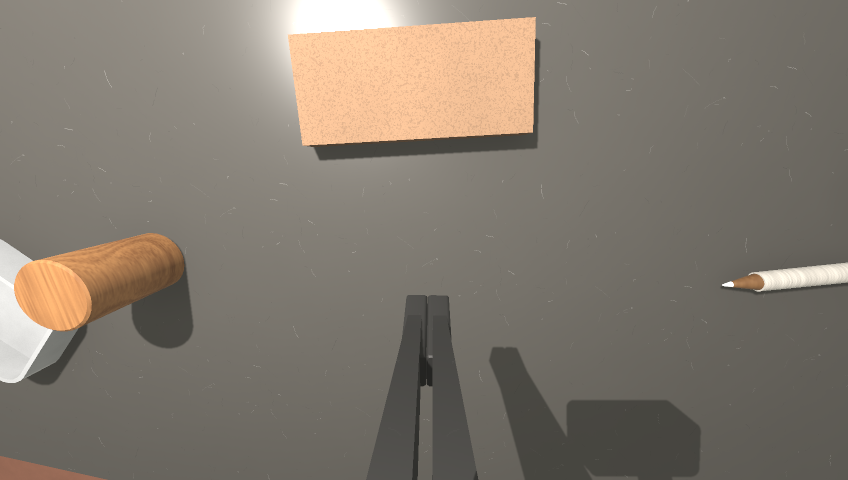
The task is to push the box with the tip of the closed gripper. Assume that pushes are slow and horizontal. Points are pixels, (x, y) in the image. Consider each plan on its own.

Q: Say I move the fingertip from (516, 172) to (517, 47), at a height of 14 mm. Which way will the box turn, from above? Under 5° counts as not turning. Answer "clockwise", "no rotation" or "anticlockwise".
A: anticlockwise

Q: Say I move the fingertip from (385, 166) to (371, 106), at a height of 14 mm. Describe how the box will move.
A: It slides, and turns clockwise by about 20° (seen from above).

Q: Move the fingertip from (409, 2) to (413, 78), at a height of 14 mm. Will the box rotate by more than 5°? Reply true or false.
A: false

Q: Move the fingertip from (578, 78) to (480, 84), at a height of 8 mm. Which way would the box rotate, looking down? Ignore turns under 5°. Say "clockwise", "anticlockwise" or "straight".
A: straight

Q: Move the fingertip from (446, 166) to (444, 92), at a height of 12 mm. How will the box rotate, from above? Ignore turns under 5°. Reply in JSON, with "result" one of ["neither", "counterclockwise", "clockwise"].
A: {"result": "counterclockwise"}

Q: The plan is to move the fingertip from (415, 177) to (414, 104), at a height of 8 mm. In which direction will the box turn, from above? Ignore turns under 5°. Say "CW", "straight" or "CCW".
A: straight
